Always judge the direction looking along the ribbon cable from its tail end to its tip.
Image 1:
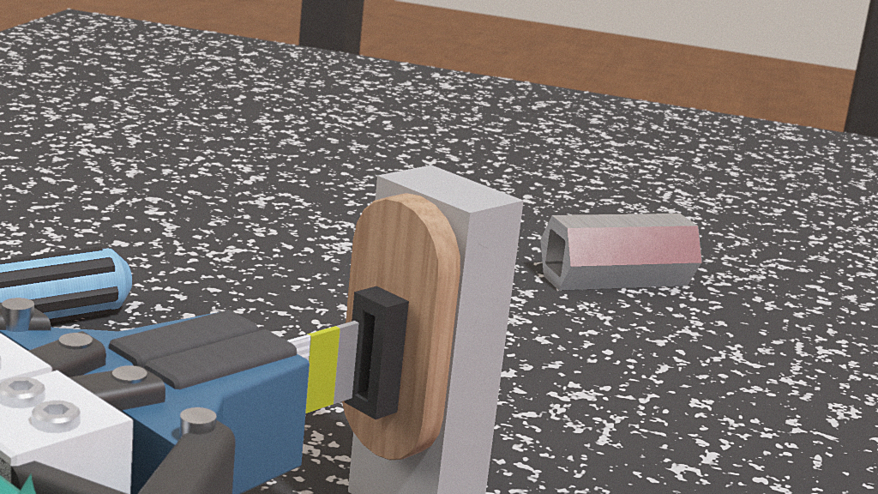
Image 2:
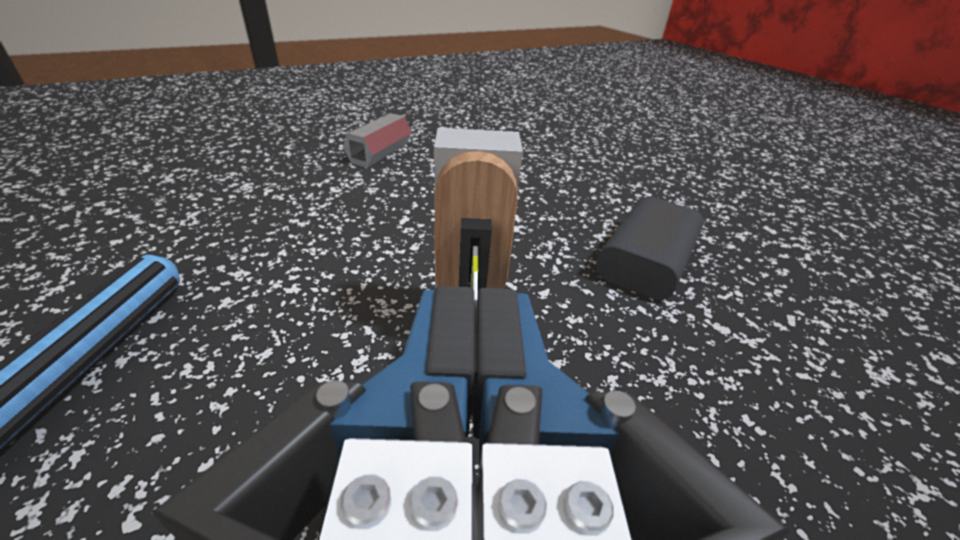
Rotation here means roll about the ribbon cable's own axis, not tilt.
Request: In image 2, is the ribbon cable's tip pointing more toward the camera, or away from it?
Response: away
